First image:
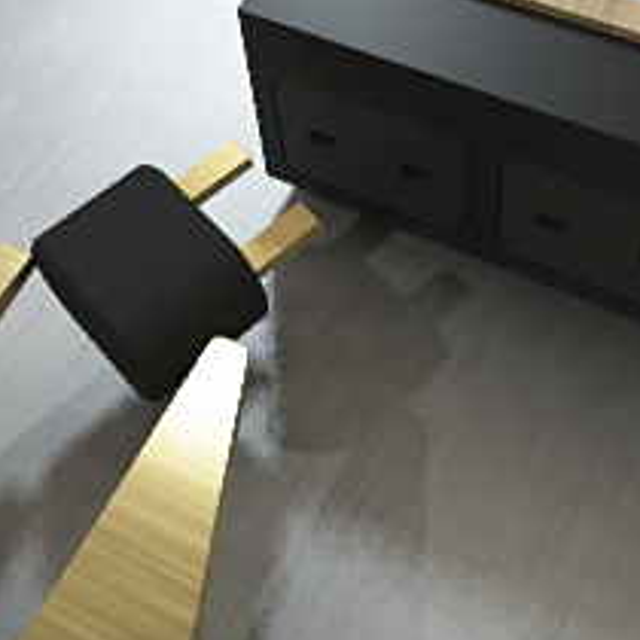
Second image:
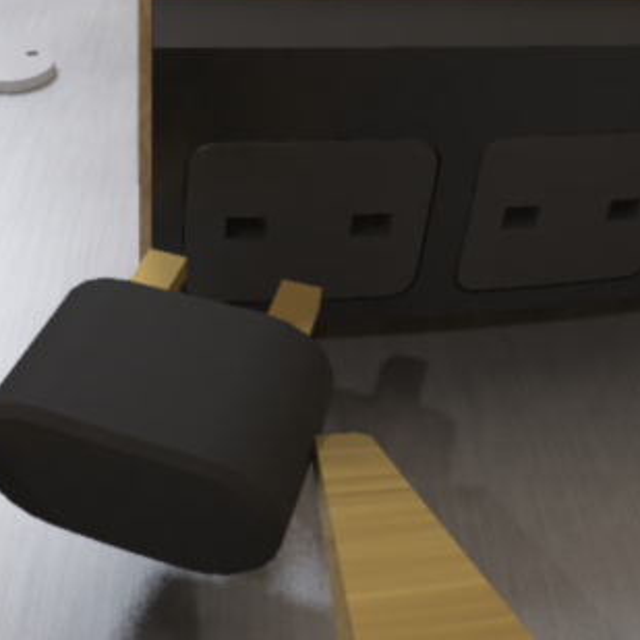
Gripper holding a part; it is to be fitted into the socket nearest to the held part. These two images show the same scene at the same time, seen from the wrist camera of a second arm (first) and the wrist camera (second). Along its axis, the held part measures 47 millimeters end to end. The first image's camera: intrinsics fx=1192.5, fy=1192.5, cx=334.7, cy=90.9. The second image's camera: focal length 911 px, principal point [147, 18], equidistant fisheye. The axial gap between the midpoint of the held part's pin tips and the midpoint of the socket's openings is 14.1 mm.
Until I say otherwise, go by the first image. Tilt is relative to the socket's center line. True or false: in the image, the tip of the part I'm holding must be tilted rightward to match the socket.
False
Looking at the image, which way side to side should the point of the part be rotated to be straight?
Left
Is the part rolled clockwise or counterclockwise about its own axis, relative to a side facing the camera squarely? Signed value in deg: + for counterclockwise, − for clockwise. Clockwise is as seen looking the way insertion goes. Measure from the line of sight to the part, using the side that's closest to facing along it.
+31
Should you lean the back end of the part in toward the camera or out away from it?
toward
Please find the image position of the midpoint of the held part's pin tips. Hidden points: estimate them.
[277, 182]
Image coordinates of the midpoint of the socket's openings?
[368, 157]
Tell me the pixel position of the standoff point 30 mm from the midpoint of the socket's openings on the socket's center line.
[303, 271]
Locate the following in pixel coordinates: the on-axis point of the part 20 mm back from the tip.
[200, 240]
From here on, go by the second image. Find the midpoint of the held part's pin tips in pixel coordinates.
[234, 276]
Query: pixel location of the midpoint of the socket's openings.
[309, 226]
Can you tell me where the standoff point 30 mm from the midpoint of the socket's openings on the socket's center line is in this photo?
[338, 347]
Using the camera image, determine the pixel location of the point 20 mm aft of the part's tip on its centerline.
[191, 359]
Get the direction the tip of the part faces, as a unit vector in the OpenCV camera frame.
[0.37, -0.37, 0.85]
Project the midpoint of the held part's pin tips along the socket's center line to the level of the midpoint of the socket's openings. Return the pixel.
[227, 223]
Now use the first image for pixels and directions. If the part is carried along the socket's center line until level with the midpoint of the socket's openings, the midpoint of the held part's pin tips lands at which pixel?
[308, 132]
